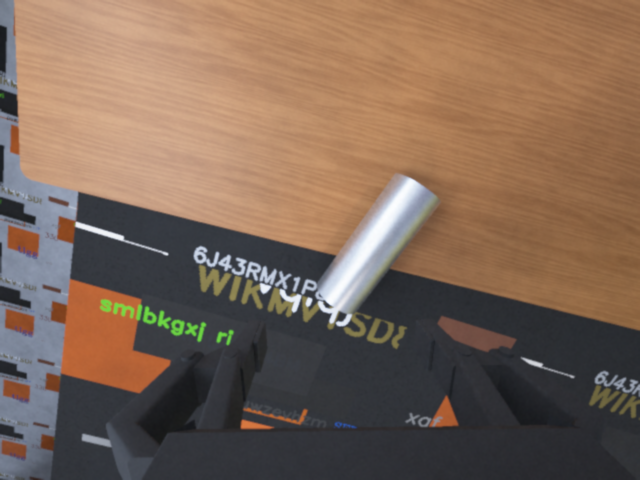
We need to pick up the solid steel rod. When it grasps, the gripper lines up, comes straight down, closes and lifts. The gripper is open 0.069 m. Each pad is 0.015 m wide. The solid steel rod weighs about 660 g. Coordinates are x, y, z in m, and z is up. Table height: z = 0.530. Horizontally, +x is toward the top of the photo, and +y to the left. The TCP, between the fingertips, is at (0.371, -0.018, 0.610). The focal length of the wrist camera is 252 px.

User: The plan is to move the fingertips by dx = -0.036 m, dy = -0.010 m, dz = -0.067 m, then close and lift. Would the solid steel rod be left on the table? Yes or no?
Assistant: Yes

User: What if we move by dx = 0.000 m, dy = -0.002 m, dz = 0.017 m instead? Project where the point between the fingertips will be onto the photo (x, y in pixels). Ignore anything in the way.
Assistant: (350, 360)

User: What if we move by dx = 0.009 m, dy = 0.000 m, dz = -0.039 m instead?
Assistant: (335, 281)

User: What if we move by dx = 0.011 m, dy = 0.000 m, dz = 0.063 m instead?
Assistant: (367, 471)

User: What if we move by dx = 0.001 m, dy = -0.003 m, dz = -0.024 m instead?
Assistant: (342, 305)

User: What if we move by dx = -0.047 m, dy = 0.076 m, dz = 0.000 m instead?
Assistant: (190, 415)

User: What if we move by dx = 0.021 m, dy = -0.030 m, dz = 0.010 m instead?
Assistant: (417, 303)

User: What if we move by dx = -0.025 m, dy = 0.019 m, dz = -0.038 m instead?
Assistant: (304, 331)
